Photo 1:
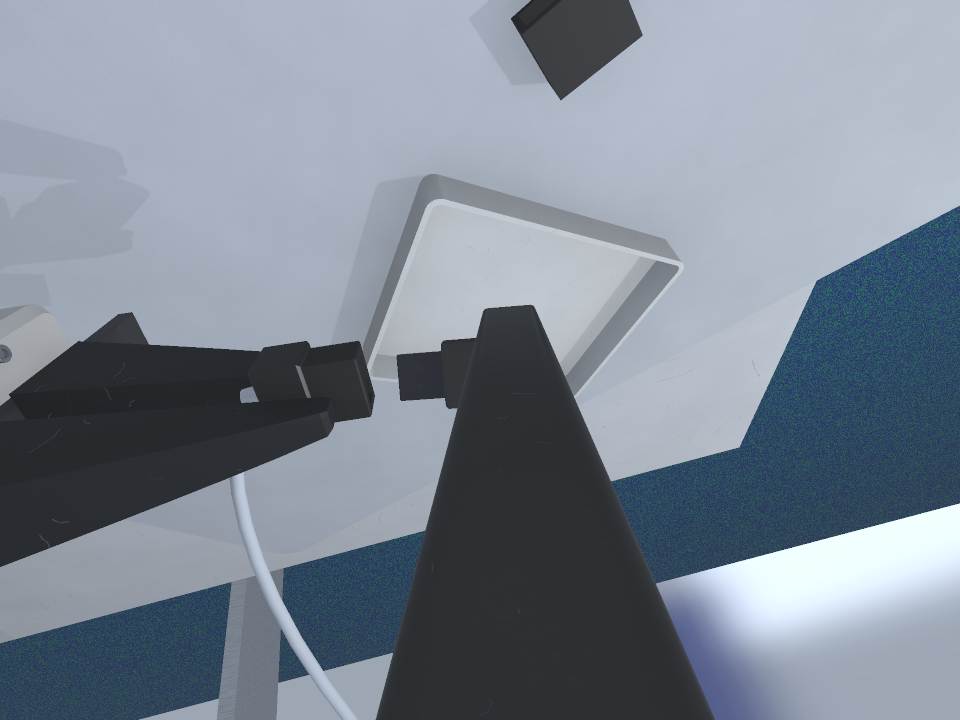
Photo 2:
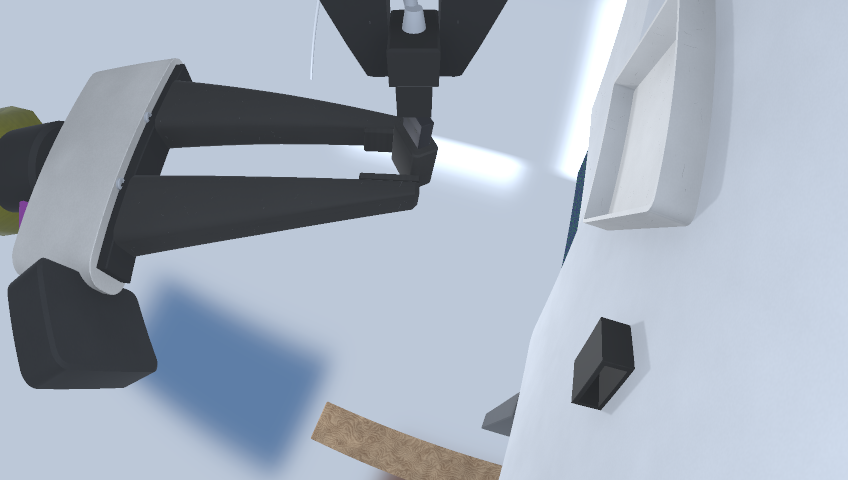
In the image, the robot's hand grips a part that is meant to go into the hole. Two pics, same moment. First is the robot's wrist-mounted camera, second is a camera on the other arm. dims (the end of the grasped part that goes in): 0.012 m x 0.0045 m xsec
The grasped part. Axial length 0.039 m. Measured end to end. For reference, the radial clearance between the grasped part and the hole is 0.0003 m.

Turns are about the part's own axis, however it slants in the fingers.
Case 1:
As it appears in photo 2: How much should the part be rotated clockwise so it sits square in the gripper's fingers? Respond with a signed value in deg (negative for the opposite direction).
+27

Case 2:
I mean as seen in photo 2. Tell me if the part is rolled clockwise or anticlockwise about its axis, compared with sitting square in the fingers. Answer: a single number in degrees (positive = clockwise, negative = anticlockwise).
-27
